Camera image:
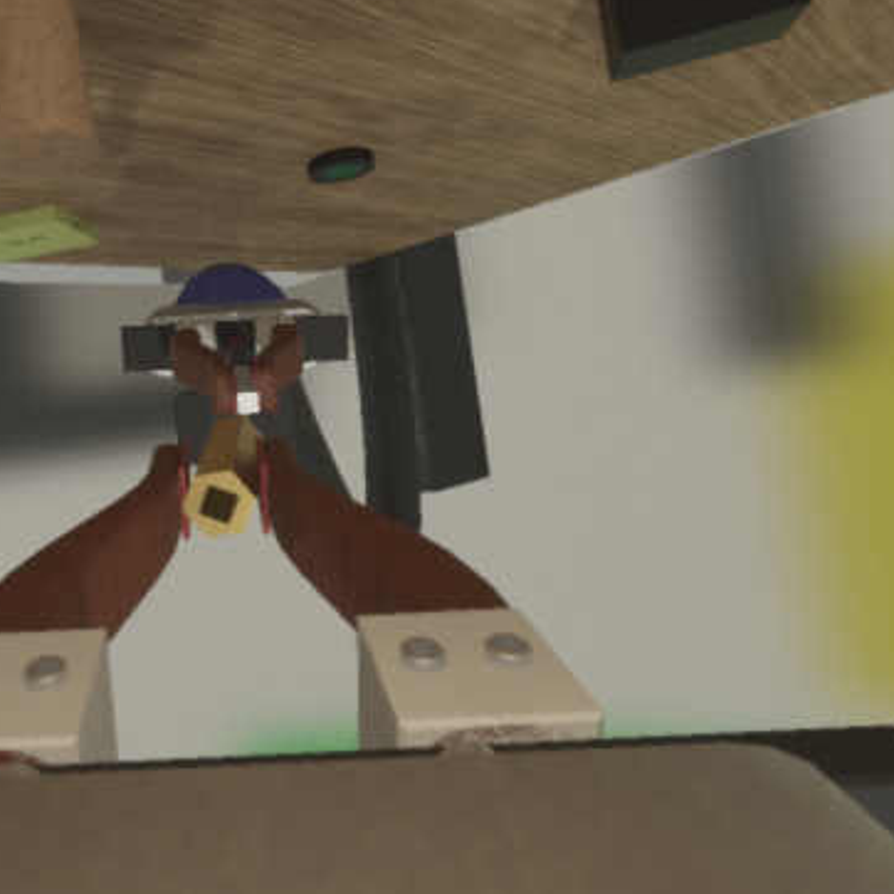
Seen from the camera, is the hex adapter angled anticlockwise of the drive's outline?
No
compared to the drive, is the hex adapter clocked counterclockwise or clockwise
clockwise
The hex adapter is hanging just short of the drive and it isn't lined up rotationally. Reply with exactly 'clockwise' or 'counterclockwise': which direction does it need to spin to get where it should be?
counterclockwise
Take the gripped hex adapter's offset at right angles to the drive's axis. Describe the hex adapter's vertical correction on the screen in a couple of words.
Move it up
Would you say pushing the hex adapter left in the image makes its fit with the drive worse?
Yes
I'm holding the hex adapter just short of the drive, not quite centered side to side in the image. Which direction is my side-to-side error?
Leftward.
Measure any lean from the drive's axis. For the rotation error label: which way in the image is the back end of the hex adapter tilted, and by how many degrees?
Left, 6°
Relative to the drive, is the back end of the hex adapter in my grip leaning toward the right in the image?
No
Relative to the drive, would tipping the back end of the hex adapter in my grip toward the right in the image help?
Yes
